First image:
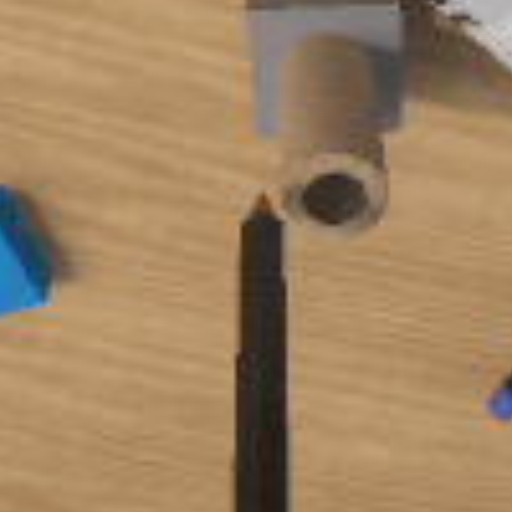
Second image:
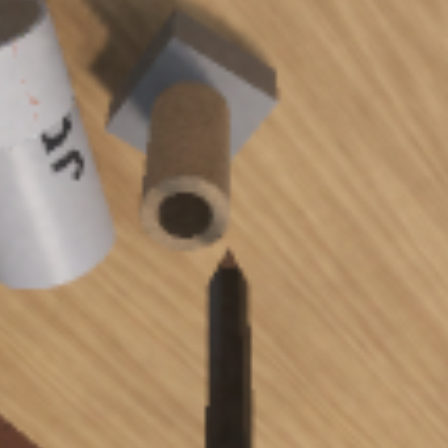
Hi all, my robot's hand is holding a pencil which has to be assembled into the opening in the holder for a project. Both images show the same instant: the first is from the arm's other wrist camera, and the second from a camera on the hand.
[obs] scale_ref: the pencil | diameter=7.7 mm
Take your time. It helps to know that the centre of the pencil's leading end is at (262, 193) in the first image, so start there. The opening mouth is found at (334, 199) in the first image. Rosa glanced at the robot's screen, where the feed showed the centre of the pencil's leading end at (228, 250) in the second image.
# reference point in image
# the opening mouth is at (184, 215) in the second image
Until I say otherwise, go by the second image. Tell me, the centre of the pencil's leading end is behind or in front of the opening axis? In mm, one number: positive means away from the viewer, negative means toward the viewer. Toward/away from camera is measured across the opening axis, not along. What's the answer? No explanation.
8.0

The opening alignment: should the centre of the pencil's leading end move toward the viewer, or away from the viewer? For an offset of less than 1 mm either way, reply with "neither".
toward

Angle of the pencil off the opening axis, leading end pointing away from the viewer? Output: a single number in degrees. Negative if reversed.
0

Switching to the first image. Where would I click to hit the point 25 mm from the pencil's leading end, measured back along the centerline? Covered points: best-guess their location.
(262, 296)

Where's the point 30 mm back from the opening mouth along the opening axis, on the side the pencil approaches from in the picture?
(343, 324)

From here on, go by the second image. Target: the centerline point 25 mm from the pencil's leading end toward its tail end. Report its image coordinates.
(229, 334)

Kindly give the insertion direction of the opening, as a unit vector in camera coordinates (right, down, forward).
[-0.02, -0.54, 0.84]

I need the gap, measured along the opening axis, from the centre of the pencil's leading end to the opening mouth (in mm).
0.2 mm

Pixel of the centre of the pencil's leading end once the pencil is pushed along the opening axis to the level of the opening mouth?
(228, 250)

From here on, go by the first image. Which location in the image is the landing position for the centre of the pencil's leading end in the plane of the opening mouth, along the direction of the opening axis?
(262, 192)

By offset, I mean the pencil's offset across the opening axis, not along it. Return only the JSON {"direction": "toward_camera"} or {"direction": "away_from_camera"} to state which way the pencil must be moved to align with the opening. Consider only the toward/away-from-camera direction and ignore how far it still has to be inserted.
{"direction": "away_from_camera"}

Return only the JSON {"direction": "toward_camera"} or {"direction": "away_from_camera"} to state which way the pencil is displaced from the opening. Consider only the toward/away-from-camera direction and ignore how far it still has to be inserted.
{"direction": "toward_camera"}

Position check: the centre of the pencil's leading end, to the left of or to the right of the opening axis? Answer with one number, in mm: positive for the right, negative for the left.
-11.7

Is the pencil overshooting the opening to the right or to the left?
left
